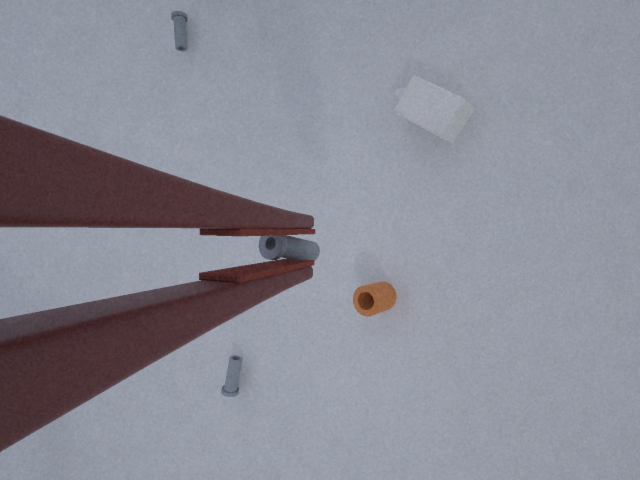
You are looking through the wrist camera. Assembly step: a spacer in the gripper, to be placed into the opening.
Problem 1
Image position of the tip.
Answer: (311, 251)
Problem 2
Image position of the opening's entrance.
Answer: (365, 300)
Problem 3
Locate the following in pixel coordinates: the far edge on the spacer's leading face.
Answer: (303, 253)
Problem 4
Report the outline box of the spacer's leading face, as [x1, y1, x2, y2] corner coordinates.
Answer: [303, 241, 319, 262]
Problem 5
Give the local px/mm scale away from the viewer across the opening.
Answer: 2.3
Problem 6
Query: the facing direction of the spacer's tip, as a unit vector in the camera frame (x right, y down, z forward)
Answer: [0.57, 0.14, 0.81]
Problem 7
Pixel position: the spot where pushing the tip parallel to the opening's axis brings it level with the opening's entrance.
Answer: (355, 248)
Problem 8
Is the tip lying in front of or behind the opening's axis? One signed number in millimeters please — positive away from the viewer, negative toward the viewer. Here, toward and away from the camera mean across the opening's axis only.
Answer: 0.1
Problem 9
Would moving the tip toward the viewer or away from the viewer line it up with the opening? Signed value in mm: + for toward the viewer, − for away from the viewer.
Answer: 0.1
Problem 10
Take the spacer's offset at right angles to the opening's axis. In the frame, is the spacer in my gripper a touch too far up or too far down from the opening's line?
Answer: up
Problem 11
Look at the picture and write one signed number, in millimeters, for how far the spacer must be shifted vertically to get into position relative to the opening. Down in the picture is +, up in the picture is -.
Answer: +19.9 mm
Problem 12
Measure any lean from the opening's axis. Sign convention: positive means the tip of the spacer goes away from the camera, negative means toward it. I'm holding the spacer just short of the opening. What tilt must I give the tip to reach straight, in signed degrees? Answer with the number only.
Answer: -2
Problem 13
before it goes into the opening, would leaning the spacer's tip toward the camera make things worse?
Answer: no
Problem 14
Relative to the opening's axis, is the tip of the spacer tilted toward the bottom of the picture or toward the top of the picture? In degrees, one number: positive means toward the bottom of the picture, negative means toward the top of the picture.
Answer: 9
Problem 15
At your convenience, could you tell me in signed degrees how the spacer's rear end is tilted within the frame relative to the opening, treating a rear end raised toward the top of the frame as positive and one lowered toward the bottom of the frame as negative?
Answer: +9°
